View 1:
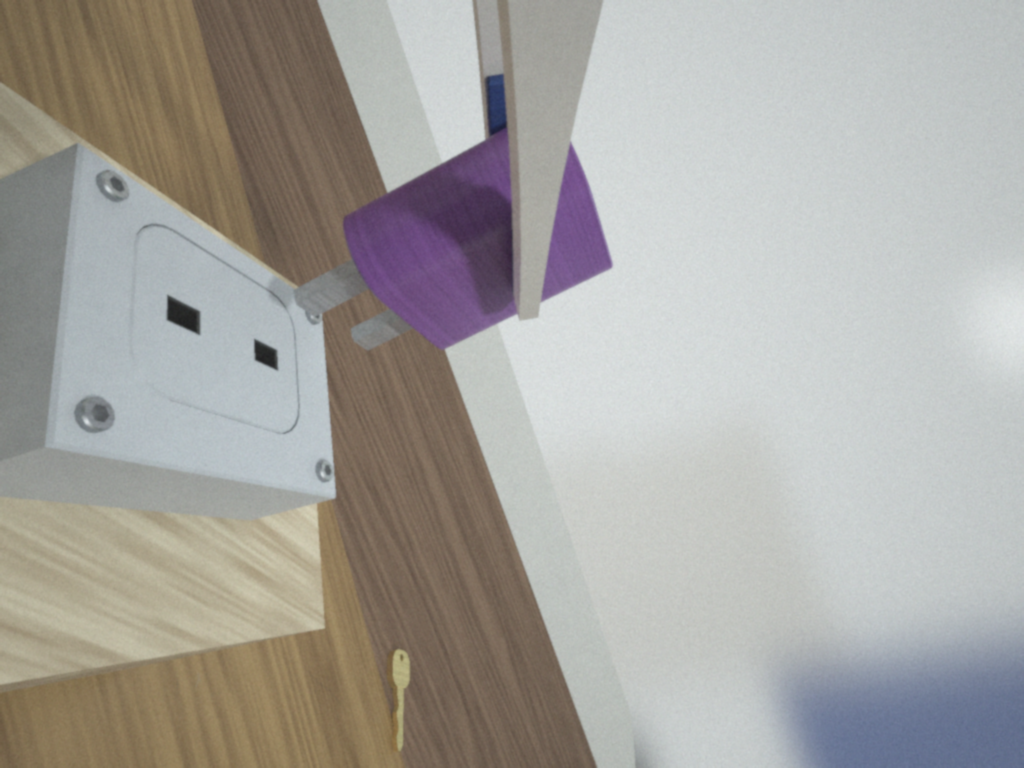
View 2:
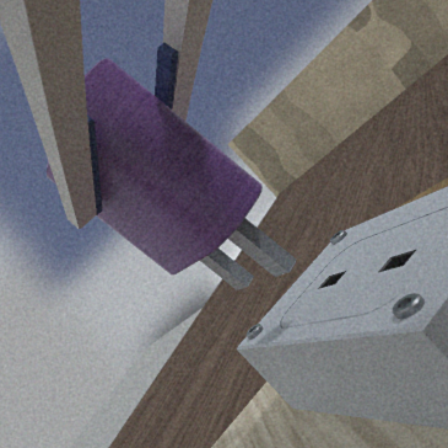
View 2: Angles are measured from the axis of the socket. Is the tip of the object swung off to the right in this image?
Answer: Yes.
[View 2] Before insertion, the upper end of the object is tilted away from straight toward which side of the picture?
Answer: Left
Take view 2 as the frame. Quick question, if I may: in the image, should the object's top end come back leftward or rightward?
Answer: It should come back 7° rightward.
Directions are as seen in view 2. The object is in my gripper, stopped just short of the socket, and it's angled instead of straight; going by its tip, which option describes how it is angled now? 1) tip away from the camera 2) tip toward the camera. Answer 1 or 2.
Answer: 1
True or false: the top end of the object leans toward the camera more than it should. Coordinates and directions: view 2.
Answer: True
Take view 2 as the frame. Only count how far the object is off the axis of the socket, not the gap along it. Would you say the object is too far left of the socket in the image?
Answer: Yes
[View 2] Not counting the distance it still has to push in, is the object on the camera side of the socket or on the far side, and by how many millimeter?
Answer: On the far side, 13 mm.
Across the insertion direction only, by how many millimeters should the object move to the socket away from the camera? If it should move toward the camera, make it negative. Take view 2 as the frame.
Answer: -13 mm
